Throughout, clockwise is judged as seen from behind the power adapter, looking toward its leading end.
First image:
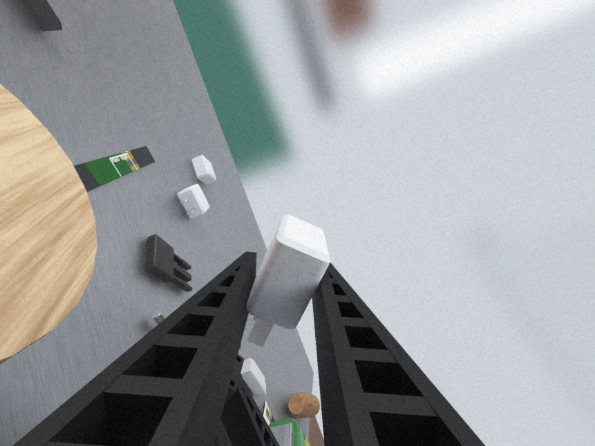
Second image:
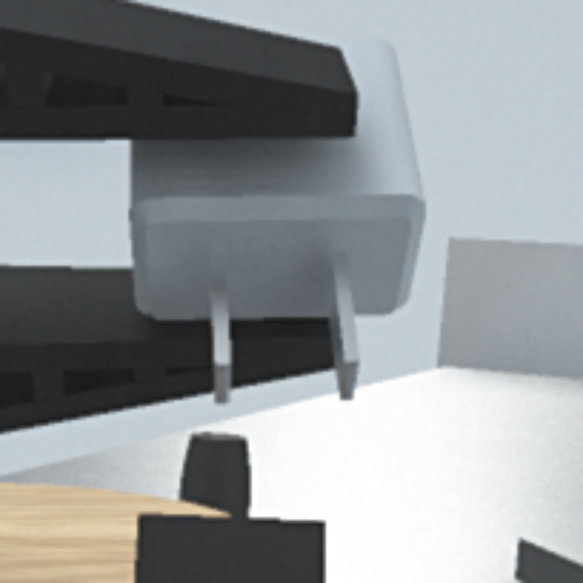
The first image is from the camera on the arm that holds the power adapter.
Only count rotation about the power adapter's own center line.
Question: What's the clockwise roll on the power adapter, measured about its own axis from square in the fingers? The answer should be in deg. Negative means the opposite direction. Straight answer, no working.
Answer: +1
